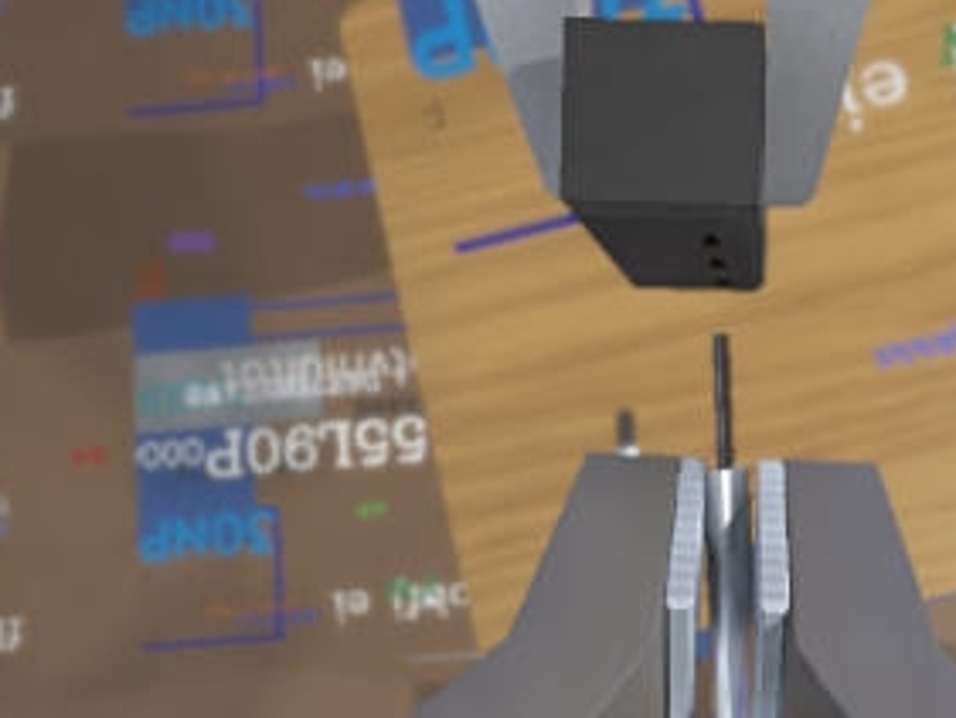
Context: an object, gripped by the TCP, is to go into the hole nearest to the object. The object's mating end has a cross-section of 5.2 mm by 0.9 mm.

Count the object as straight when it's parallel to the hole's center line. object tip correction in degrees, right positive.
4
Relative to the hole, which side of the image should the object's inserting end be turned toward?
Right
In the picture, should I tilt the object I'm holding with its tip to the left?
No
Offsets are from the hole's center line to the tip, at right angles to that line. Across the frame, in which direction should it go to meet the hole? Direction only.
left
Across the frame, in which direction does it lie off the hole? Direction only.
right
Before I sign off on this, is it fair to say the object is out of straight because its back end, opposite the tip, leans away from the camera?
Yes
